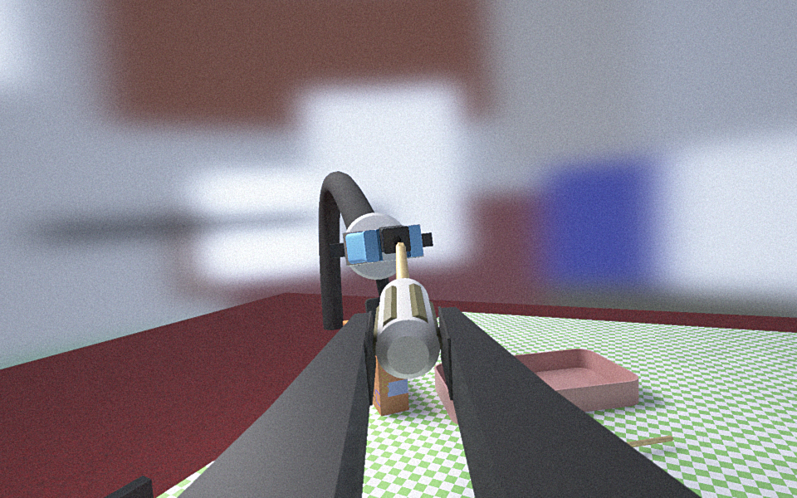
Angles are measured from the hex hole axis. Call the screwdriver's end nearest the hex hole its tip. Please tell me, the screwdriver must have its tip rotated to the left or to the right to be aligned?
To the left.
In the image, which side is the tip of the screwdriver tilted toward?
Right
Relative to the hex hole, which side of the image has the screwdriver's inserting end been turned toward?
Right
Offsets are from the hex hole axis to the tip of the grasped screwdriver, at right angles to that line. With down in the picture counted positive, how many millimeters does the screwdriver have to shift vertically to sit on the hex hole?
-2.0 mm
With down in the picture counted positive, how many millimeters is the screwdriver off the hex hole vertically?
2.0 mm
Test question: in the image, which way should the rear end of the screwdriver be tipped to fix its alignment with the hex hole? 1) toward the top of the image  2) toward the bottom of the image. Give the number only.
1
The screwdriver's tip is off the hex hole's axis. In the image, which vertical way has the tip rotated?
Up
